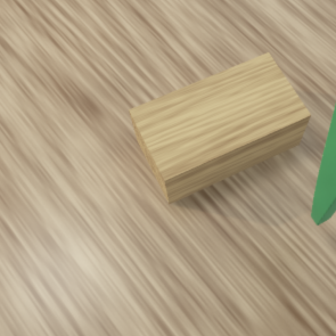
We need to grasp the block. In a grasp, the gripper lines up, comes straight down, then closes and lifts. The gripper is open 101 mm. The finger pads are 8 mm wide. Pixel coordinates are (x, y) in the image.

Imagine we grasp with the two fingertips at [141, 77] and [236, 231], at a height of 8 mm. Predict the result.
It's held firmly, and lifts cleanly.
